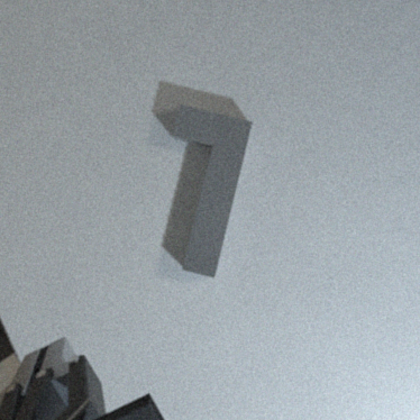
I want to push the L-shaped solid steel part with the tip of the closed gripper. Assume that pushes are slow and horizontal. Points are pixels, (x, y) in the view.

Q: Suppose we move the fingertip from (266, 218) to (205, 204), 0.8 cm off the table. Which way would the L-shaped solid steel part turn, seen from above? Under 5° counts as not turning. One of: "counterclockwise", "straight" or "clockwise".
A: clockwise
